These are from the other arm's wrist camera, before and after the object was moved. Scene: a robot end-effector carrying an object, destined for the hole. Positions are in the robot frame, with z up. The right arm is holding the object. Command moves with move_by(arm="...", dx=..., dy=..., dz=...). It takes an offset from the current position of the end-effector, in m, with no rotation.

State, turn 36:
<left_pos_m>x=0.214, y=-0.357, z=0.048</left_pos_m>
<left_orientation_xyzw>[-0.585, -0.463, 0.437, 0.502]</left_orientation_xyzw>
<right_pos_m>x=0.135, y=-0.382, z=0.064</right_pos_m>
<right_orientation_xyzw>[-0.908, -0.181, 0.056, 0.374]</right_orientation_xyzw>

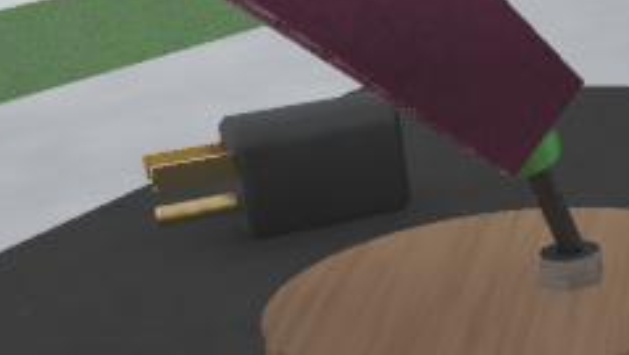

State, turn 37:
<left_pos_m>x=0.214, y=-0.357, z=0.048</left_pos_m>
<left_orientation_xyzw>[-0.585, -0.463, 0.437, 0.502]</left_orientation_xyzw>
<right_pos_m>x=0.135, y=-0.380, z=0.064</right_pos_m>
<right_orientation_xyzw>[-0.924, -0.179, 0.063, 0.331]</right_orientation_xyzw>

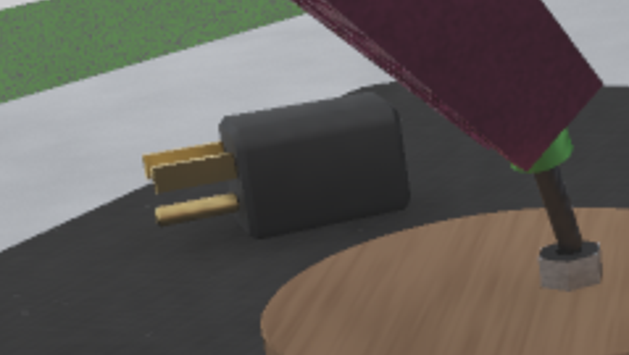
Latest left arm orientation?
[-0.585, -0.463, 0.437, 0.502]

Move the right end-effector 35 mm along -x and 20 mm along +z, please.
move_by(arm="right", dx=-0.035, dy=0.000, dz=0.020)
